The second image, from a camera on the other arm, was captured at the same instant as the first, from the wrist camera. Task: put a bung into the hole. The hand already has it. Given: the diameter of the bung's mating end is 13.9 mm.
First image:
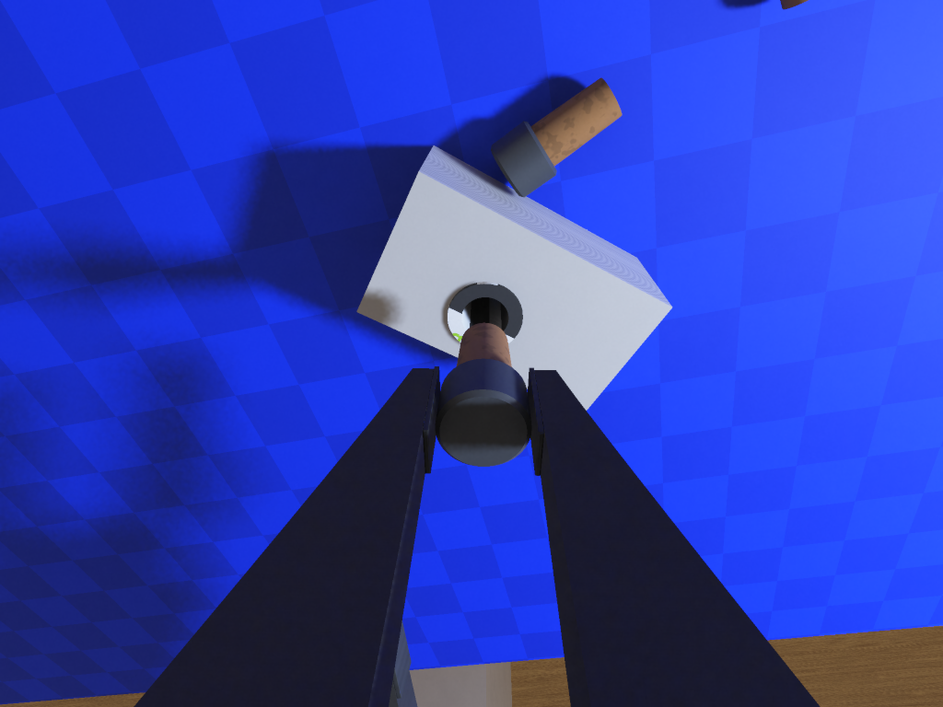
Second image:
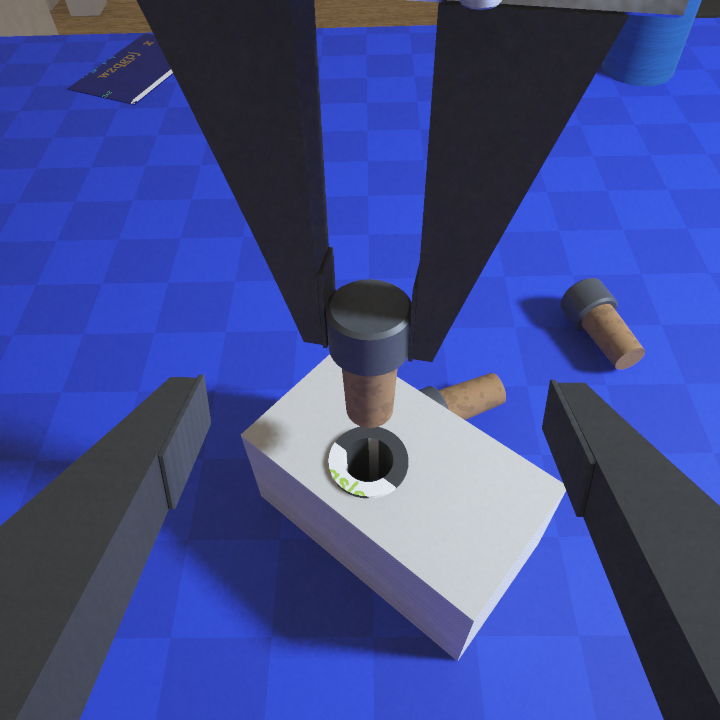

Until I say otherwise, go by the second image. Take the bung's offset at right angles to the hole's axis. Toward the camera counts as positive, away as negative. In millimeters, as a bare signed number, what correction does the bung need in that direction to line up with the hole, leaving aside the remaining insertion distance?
3.5
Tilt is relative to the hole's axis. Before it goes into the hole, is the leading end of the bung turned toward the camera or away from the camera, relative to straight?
toward
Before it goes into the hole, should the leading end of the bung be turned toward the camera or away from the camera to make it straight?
away
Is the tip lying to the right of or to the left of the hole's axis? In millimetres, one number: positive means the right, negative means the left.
+0.7
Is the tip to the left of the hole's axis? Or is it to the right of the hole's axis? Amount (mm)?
right, 0.7 mm
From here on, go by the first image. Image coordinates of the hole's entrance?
[485, 318]
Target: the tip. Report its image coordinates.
[484, 344]
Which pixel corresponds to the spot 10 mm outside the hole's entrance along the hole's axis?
[484, 334]
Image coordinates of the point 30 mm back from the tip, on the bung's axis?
[483, 409]
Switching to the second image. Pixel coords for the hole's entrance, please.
[368, 459]
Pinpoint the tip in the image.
[369, 408]
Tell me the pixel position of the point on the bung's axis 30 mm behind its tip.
[369, 330]
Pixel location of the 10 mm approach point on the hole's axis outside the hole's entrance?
[367, 441]
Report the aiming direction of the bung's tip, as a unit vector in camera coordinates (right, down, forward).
[0.01, 0.66, 0.75]
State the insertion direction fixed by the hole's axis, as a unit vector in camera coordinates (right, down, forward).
[0.03, 0.62, 0.78]
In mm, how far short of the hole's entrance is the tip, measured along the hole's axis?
21.4 mm
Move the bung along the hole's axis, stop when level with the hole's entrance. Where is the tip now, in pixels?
[370, 449]
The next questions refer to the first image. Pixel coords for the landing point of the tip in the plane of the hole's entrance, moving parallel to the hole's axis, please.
[484, 308]
